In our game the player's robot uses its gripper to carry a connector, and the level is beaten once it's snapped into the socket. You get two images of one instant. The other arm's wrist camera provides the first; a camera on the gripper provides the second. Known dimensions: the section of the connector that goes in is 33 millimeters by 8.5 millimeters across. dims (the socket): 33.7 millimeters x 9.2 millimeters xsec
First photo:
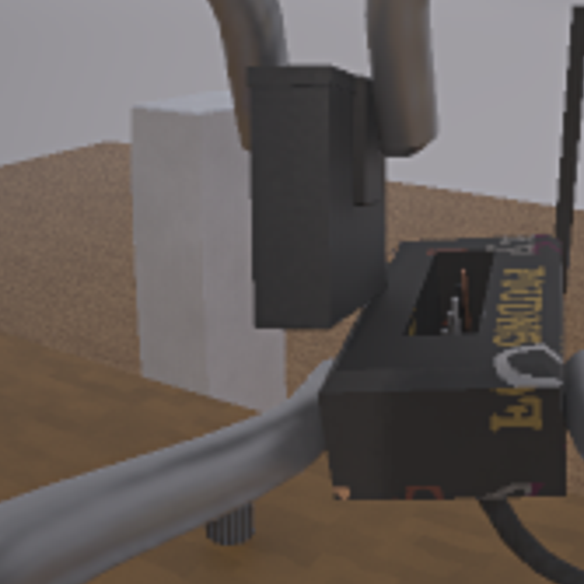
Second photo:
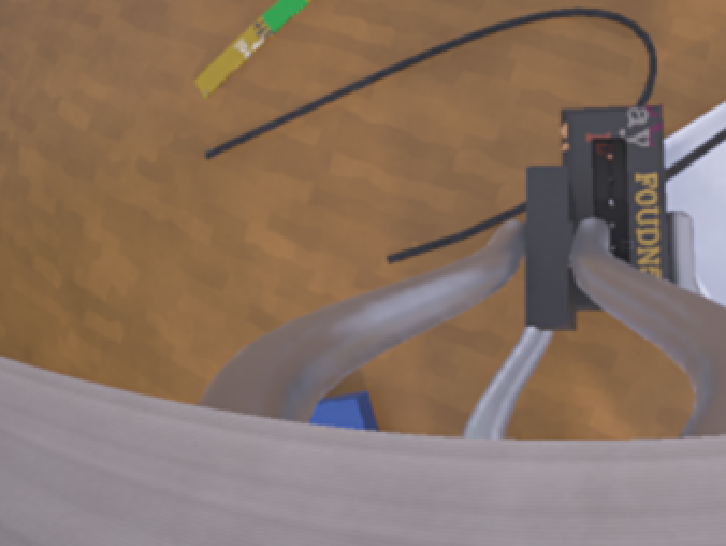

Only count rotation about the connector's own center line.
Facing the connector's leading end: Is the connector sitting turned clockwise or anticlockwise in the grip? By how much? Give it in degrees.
0°
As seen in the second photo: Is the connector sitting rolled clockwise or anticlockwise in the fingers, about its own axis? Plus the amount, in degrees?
0°
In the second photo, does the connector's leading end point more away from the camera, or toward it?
away
